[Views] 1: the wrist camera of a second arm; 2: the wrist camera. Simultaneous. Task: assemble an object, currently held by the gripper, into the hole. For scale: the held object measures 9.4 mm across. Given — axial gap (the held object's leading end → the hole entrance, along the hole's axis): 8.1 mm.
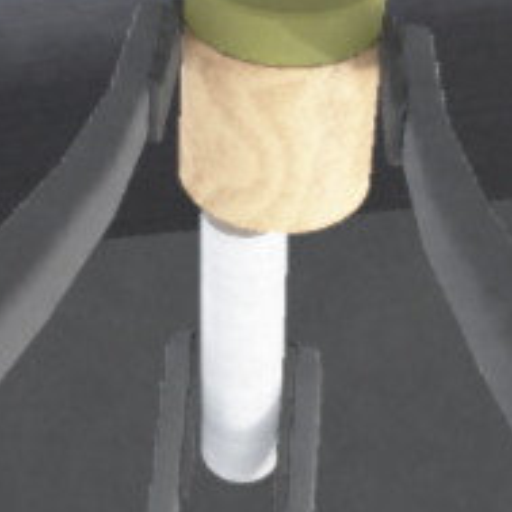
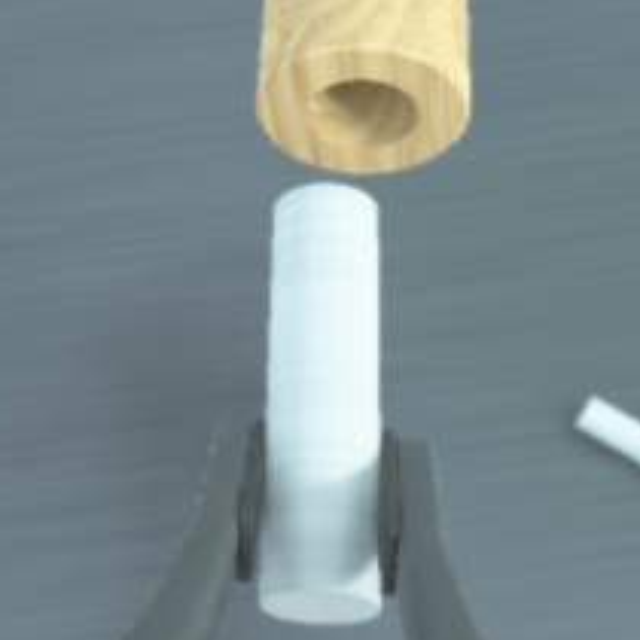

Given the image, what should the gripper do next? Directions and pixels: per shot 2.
Tilt the object's back end 2° towards the camera, pivoting on its leading end. Shift the object 3.0 mm right and 4.1 mm towards the camera. Then push it straight in.
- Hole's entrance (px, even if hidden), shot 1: [273, 172]
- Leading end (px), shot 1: [244, 208]
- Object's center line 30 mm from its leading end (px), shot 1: [241, 409]
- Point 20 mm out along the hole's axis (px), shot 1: [264, 325]
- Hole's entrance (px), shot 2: [362, 115]
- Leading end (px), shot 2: [325, 211]
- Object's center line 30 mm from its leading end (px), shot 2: [321, 530]
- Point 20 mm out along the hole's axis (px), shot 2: [356, 303]
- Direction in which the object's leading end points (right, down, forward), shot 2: [0.07, -0.85, 0.52]
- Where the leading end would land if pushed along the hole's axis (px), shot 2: [328, 140]
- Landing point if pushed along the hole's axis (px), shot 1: [247, 146]

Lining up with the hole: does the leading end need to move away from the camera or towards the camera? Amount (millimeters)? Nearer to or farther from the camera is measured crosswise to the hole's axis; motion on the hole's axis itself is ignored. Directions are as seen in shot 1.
Towards, 4.2 mm
